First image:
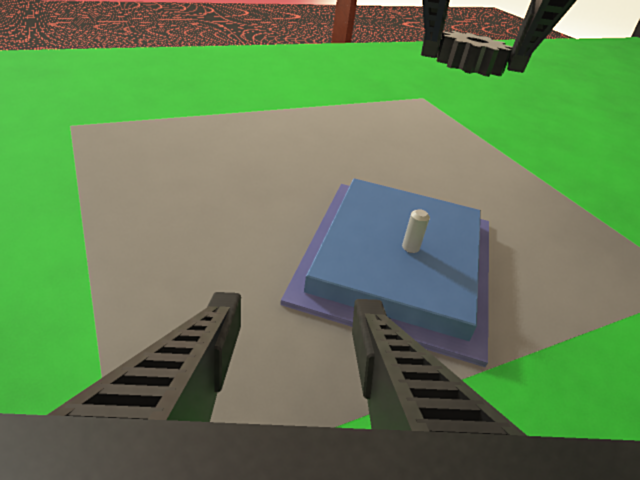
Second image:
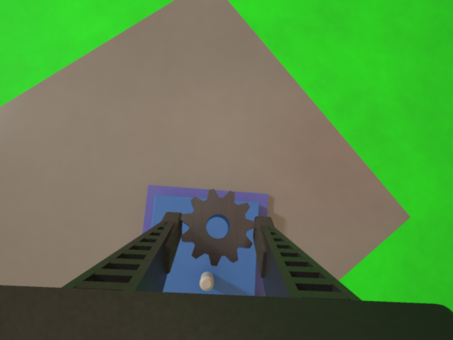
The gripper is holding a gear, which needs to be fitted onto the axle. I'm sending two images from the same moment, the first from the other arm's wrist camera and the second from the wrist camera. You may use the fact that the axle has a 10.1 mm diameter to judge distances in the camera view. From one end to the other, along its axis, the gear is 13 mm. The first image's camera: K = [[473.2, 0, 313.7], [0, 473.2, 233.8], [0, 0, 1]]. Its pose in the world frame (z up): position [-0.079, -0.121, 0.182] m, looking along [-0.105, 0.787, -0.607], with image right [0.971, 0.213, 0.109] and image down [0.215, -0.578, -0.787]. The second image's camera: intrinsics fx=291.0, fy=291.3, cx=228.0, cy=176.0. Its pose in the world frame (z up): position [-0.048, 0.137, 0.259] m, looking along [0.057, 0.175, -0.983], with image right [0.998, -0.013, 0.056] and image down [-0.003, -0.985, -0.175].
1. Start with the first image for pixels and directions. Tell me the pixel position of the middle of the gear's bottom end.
[469, 66]
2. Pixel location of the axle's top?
[421, 212]
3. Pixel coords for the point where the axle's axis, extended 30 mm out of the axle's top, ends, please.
[436, 163]
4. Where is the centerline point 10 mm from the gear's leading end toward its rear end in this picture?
[475, 45]
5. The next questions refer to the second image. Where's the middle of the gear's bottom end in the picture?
[216, 228]
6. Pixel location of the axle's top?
[206, 283]
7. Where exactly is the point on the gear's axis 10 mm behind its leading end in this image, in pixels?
[217, 226]
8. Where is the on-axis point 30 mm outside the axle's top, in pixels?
[205, 293]
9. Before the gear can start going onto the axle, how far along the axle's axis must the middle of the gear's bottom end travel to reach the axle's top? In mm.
68.4 mm
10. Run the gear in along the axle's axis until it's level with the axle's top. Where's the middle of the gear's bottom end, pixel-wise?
[215, 228]
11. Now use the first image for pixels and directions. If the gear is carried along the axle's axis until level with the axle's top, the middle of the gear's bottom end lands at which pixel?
[434, 180]
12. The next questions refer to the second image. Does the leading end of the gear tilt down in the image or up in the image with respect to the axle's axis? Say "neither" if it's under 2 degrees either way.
down
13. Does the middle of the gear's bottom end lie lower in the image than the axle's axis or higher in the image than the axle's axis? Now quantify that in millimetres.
higher, 38.9 mm
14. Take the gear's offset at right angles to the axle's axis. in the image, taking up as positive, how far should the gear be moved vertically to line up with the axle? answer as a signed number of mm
-38.9 mm
